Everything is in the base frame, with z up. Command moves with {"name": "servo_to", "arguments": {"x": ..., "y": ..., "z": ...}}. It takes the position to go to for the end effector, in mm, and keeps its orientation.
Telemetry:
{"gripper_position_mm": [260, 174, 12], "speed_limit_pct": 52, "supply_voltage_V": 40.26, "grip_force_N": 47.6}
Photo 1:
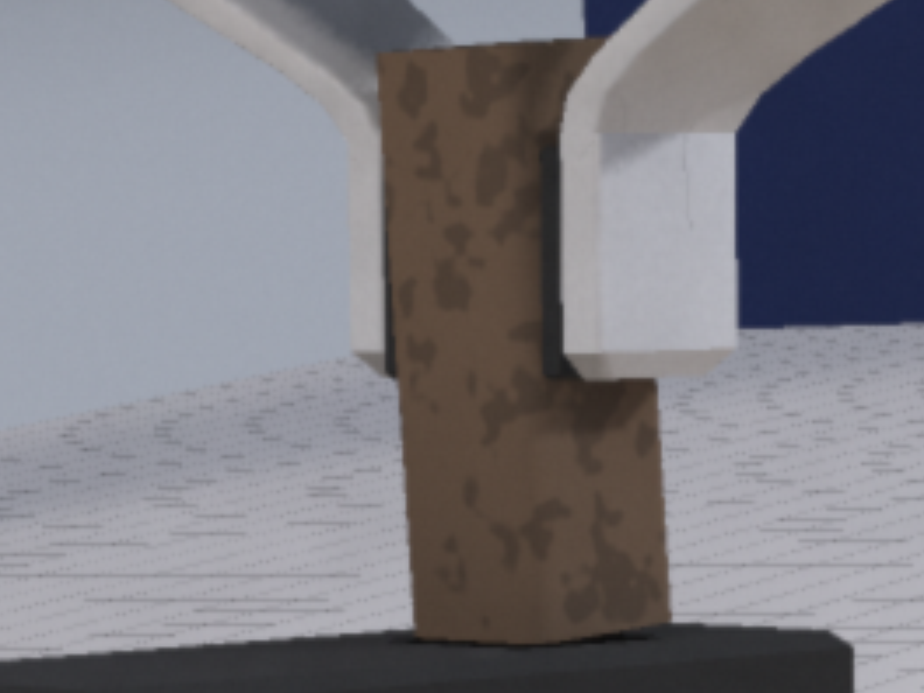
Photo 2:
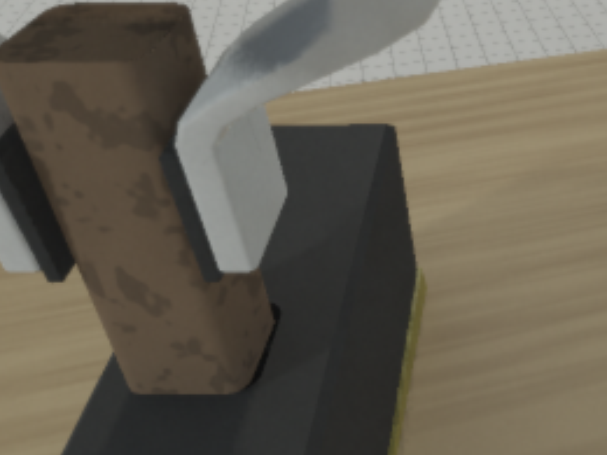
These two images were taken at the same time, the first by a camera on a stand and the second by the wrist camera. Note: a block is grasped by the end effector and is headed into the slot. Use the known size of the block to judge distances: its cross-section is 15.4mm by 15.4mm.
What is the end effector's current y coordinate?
174 mm
